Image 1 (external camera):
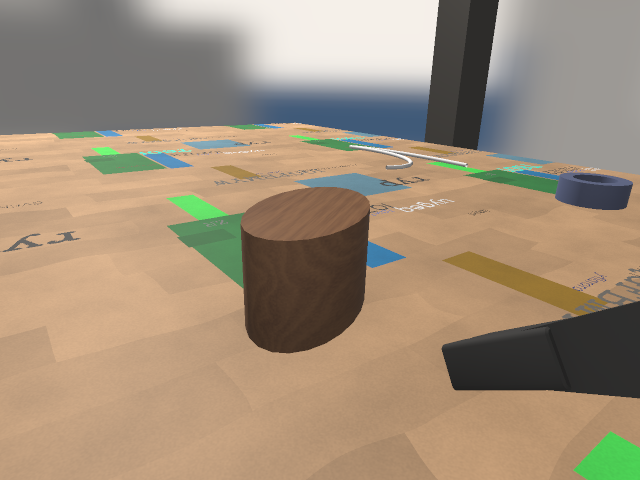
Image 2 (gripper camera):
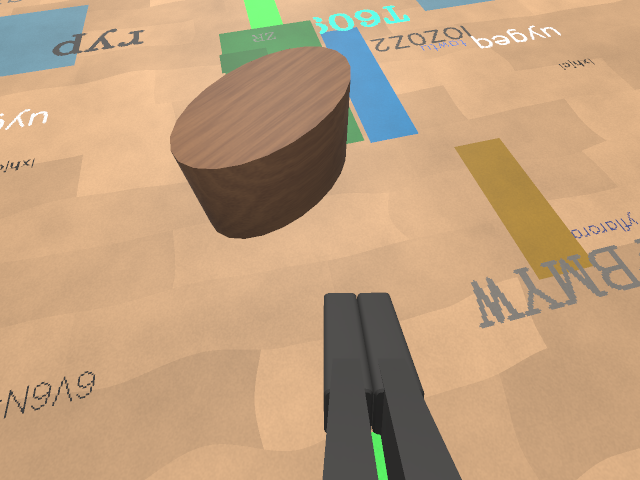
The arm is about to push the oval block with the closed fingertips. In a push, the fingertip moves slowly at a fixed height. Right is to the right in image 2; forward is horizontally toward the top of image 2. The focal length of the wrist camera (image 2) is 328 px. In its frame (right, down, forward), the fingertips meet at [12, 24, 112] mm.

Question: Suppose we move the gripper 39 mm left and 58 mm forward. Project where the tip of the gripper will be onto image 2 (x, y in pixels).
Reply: [257, 179]

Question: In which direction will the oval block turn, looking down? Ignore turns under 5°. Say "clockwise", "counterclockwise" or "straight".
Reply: clockwise
